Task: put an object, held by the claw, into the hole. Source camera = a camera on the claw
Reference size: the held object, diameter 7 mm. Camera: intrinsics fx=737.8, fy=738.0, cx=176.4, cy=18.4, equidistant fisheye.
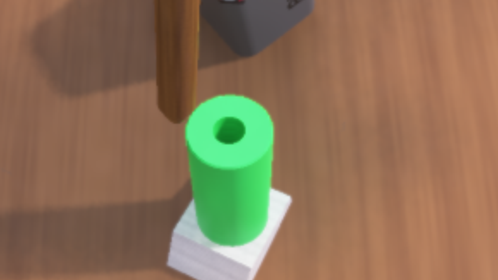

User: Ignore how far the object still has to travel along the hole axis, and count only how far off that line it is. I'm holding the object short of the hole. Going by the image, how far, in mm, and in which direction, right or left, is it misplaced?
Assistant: 10 mm, left
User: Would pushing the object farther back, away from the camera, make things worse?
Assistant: No
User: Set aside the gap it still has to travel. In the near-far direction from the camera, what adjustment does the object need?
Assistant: Move it farther from the camera.
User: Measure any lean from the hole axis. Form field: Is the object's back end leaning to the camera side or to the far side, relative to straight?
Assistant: The back end leans 3° to the far side.
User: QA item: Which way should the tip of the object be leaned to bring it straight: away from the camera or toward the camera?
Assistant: The tip should be leaned 3° away from the camera.
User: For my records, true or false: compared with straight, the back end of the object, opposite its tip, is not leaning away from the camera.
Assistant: False
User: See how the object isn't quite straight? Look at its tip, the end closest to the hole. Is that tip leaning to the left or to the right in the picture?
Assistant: Left
